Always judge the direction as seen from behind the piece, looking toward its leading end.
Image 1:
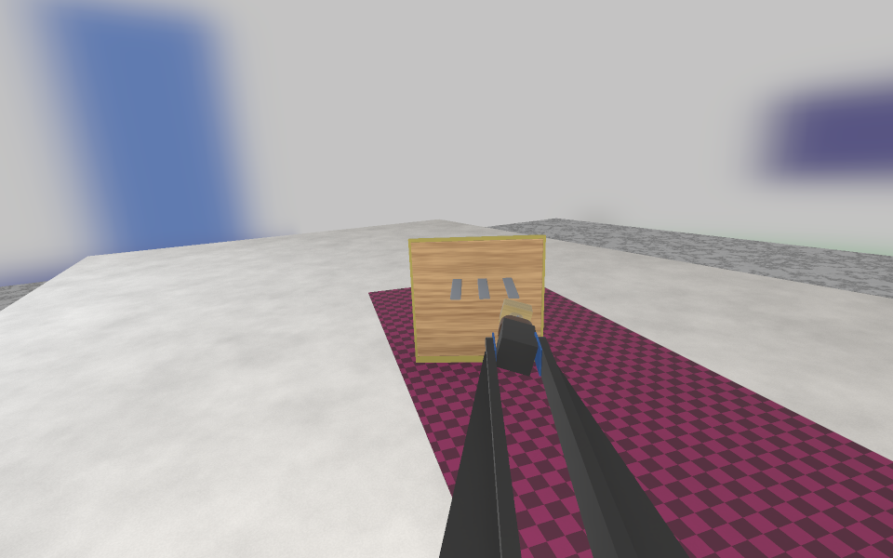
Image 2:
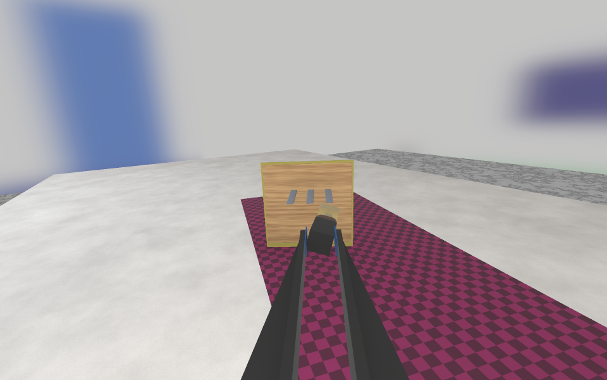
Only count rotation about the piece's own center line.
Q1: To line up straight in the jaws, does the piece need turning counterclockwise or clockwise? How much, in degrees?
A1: 15.0° counterclockwise

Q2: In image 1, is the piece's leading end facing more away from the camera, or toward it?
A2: Away

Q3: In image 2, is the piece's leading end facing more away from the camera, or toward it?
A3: Away
